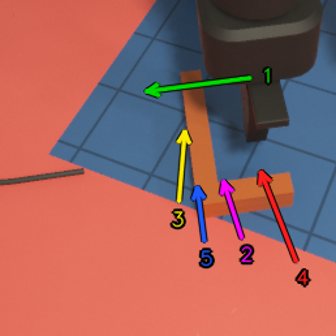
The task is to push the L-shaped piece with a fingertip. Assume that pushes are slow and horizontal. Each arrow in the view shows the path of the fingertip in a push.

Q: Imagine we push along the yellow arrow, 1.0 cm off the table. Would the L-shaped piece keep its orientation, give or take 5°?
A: Yes
